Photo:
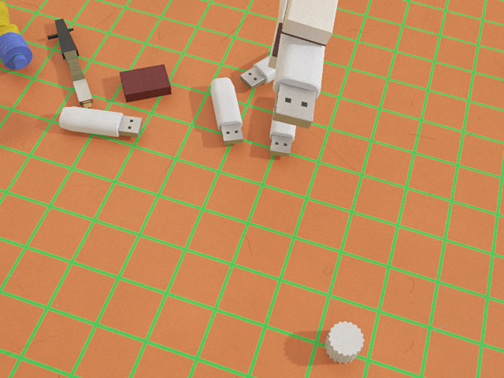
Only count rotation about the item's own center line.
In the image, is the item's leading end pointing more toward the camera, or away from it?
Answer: Toward
